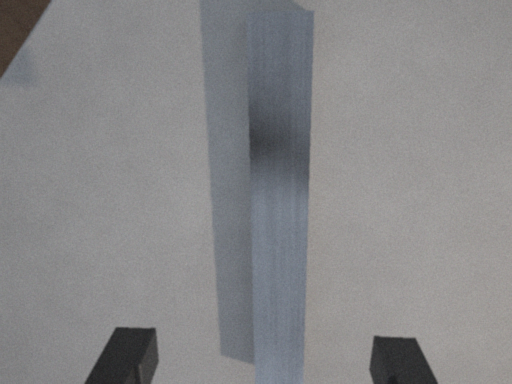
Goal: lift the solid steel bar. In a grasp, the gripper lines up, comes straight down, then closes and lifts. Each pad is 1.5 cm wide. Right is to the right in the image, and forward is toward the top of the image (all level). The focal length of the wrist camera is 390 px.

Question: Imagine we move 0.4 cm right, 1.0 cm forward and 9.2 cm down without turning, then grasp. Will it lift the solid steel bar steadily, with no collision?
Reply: Yes
